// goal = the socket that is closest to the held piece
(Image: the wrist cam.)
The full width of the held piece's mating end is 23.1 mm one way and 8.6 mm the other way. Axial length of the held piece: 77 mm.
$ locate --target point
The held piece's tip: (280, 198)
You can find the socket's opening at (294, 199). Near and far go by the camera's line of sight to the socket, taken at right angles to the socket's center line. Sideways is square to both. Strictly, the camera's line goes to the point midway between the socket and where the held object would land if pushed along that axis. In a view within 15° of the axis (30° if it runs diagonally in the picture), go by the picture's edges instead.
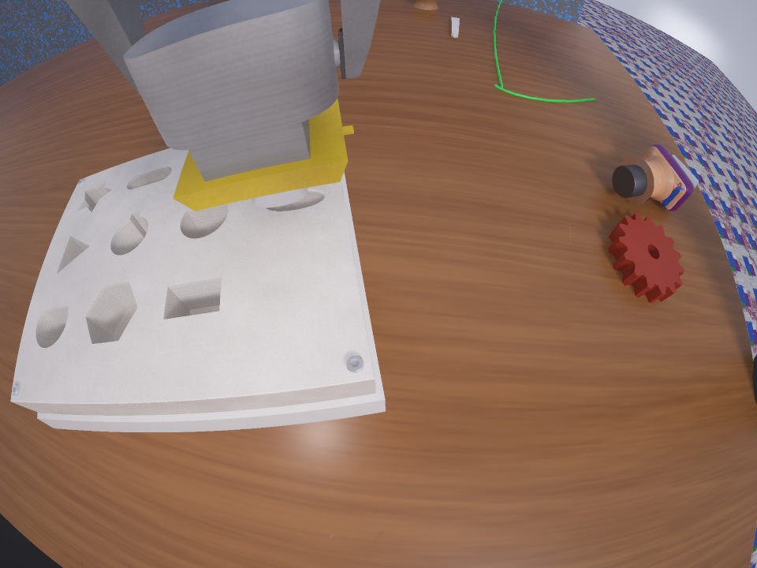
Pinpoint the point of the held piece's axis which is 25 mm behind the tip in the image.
(263, 150)
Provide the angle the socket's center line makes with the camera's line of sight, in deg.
46.3
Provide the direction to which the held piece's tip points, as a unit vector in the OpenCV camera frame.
[0.04, 0.50, 0.87]
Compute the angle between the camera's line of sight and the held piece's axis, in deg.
47.5
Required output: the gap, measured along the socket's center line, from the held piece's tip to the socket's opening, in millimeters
6.5
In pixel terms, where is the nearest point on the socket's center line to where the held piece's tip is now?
(291, 188)
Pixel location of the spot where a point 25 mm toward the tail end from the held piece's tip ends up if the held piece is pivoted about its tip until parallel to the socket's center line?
(266, 150)
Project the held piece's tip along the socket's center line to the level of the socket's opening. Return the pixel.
(283, 209)
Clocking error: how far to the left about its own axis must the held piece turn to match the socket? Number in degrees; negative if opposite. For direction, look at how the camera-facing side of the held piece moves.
-0.7
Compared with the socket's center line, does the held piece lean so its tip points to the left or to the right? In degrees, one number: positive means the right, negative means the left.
2.1
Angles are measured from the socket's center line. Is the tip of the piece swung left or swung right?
It's swung right.
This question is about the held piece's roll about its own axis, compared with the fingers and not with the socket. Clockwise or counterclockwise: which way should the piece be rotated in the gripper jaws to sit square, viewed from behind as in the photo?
Clockwise
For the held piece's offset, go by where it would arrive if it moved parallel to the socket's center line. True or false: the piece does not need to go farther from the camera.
False
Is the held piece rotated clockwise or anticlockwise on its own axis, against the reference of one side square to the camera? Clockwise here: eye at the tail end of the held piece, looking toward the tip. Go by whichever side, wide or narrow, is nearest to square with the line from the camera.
clockwise
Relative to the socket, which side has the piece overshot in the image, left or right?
Left
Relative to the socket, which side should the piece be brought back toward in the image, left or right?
Right
